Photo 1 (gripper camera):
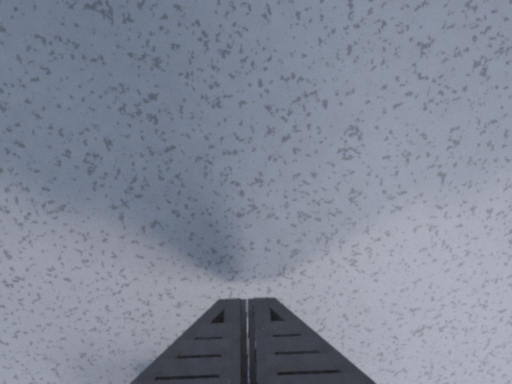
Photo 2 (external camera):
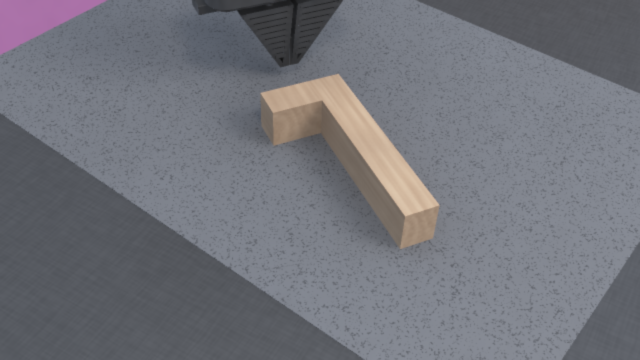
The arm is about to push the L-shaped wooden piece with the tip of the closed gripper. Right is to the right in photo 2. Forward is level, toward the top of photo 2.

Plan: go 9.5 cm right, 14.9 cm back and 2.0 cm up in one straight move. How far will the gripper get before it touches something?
About 3.6 cm
